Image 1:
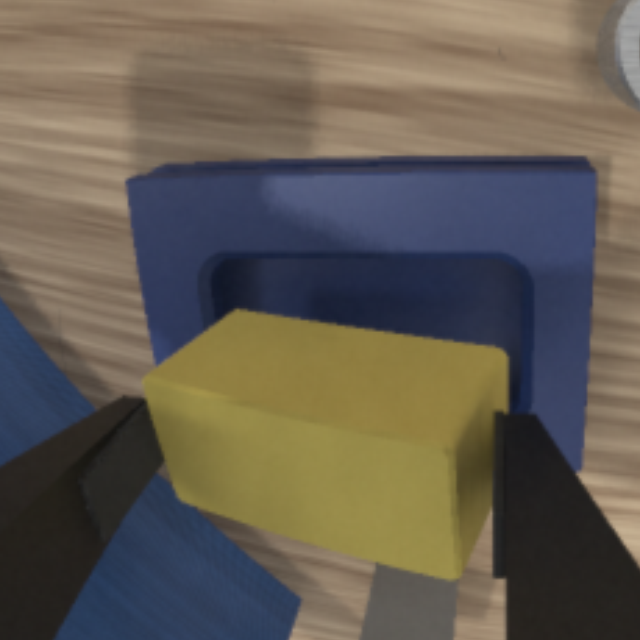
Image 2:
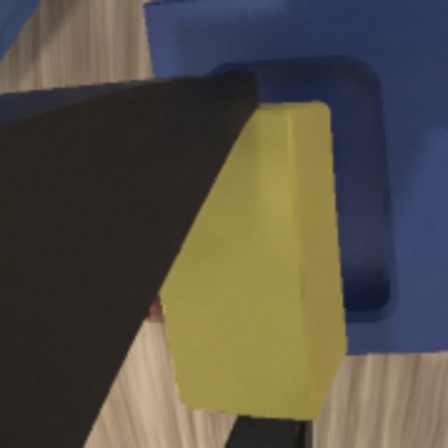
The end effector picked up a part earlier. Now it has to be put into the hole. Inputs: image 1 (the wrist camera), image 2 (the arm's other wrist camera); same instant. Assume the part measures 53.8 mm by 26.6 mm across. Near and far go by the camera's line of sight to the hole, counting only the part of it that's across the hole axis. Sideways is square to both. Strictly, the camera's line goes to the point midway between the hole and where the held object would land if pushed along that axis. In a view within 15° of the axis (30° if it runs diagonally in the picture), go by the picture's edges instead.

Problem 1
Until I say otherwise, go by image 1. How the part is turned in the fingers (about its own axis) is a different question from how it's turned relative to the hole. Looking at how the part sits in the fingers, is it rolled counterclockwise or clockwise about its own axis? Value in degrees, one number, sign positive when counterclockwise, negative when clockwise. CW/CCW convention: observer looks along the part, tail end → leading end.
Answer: 1
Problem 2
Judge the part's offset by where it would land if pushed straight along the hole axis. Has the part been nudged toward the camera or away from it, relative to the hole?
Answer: Away from it
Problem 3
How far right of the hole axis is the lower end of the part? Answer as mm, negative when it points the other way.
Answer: 3.6
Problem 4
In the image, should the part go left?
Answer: Yes
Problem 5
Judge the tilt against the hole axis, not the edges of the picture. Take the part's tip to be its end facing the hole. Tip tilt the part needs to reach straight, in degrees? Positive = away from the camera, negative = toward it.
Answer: +10°
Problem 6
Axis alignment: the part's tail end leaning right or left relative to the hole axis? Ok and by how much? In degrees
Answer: 13 deg left
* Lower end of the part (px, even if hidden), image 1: (364, 391)
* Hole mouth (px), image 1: (361, 346)
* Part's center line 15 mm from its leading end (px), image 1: (325, 437)
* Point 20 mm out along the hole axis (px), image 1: (338, 398)
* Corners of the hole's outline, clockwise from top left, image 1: (202, 261), (524, 261), (521, 424), (228, 415)
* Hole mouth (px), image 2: (303, 205)
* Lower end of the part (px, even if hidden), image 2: (275, 235)
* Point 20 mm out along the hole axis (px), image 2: (285, 255)
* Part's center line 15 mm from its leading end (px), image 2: (250, 256)
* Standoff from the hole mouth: 9.2 mm
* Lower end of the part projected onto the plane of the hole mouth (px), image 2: (284, 214)
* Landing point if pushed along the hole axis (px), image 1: (373, 368)
